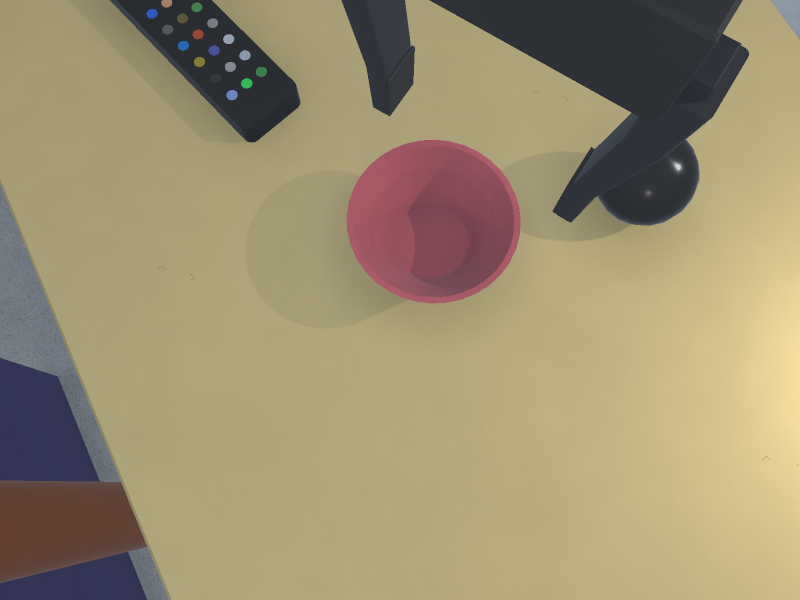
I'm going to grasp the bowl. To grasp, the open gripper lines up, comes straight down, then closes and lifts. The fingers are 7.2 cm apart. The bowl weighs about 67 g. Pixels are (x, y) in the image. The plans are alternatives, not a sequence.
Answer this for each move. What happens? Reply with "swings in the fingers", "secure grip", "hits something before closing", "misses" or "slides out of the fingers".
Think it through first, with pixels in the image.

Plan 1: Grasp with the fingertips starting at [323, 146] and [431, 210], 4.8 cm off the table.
Way in: clear.
Between the pads: nothing. They close 0.5 cm short of it.
Answer: misses

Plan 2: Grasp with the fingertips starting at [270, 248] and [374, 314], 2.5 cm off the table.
Way in: clear.
Between the pads: nothing. They close 0.4 cm to the side of it.
Answer: misses
